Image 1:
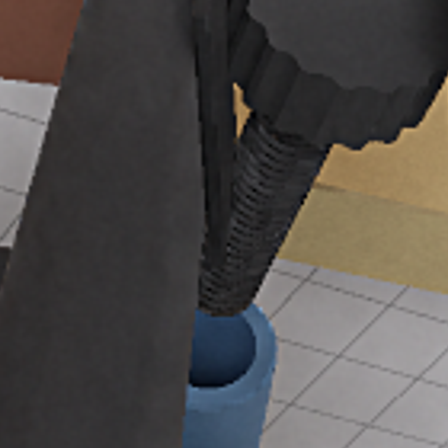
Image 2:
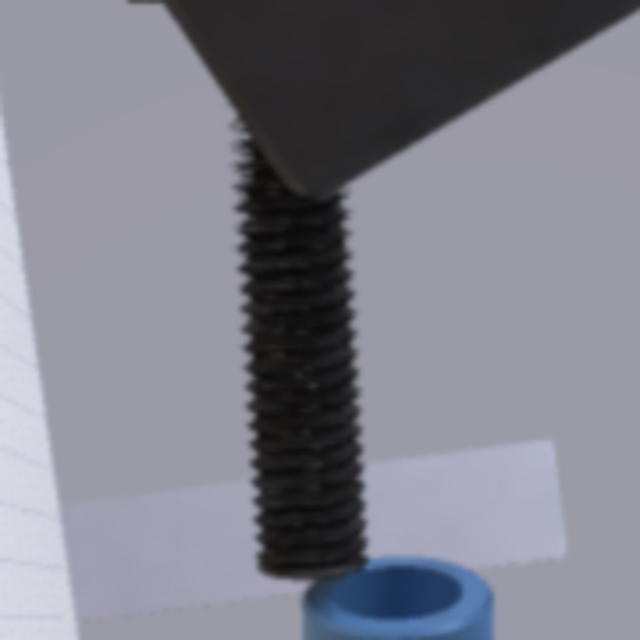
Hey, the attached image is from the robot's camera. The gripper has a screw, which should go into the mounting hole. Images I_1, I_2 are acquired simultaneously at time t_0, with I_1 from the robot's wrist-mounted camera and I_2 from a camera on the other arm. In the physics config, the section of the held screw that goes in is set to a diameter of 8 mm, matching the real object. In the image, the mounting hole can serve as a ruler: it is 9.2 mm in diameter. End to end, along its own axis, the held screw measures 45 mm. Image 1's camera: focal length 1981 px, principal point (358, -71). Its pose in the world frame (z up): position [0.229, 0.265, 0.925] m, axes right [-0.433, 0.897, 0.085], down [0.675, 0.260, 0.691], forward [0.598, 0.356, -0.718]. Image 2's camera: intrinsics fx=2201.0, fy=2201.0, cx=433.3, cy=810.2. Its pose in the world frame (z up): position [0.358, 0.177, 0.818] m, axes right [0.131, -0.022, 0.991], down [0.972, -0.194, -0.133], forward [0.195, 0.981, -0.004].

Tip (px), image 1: (216, 282)
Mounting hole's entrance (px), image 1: (207, 344)
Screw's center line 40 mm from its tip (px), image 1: (339, 29)
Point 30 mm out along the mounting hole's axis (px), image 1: (234, 165)
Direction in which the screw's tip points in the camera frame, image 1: [-0.30, 0.64, 0.71]
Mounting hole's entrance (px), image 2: (396, 592)
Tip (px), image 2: (313, 567)
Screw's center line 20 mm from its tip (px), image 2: (296, 269)
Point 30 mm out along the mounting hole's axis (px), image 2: (382, 148)
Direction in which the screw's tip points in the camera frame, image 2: [0.04, 0.94, 0.34]
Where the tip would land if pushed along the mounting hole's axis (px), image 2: (314, 591)
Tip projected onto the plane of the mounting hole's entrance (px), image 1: (215, 292)
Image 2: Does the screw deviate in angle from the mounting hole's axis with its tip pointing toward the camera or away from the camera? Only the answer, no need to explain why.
Toward
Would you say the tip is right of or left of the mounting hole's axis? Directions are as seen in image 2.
Left
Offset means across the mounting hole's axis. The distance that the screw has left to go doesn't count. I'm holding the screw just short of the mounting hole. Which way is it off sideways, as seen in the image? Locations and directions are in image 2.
Left.
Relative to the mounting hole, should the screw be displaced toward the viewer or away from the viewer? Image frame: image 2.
Toward the viewer
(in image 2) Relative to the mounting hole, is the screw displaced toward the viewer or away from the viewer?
Away from the viewer
